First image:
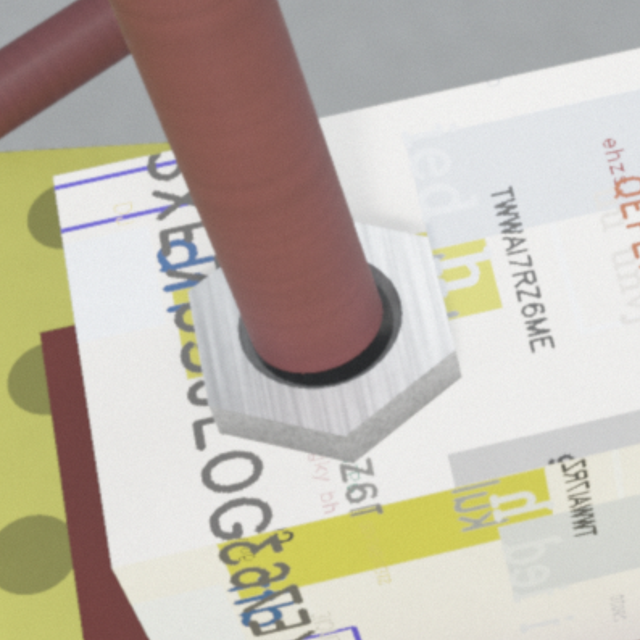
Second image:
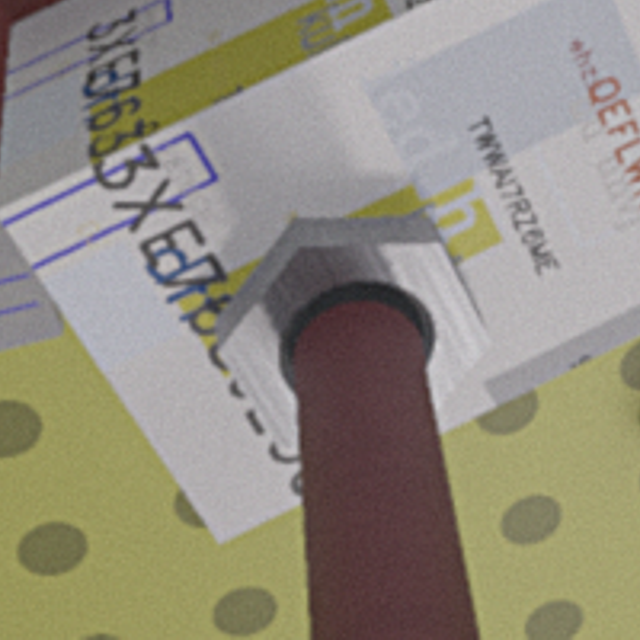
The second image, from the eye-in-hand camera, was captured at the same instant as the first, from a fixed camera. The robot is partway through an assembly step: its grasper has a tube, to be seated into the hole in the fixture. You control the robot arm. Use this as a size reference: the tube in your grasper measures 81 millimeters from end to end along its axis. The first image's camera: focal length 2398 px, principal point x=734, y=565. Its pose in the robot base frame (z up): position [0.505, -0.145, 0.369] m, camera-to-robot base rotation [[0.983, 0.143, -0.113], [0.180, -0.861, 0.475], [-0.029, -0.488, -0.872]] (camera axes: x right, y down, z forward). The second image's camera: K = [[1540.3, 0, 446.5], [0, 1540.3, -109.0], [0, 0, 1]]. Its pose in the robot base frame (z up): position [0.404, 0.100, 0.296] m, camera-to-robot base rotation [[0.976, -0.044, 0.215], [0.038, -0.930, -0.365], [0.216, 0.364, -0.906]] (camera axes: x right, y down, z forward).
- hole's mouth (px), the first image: x=320, y=320
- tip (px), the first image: x=316, y=320
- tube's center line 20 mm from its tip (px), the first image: x=266, y=189
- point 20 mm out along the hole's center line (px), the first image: x=284, y=204
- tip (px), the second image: x=358, y=359
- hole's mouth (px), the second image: x=357, y=347
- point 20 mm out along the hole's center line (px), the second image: x=391, y=476
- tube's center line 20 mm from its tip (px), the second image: x=374, y=478
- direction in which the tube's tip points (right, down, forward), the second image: [-0.13, -0.29, 0.95]
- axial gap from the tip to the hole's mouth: 1.0 mm
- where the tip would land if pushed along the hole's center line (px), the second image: x=357, y=353
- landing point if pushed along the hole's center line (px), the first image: x=318, y=325
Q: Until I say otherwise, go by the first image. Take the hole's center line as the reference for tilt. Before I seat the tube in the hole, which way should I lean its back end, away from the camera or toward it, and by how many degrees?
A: Toward the camera, by 7 degrees.
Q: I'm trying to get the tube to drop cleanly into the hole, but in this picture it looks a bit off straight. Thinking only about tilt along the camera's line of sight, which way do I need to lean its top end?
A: Toward the camera
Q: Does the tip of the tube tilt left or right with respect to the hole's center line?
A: right
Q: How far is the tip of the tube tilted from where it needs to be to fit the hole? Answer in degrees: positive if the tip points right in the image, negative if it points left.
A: +2°
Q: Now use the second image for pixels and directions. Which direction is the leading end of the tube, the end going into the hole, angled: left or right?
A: right
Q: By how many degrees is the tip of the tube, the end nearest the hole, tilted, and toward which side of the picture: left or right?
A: 4° to the right
